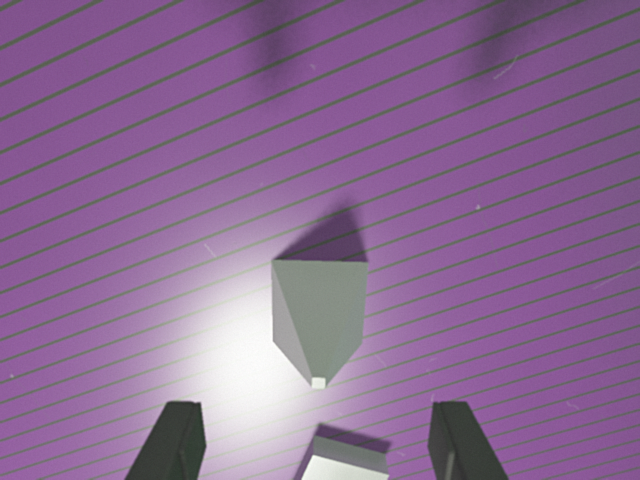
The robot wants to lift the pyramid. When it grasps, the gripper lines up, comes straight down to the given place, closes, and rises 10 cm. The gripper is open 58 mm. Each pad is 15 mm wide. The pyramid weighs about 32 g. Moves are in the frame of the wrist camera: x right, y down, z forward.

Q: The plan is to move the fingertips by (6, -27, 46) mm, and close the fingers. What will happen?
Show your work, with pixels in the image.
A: Open fingertips: (254, 295) and (415, 295)
Their height above the table: 35 mm
Way in: clear.
Between the pads: nothing. They close 8 mm to the side of it.
Answer: The fingers miss it, and close on air.
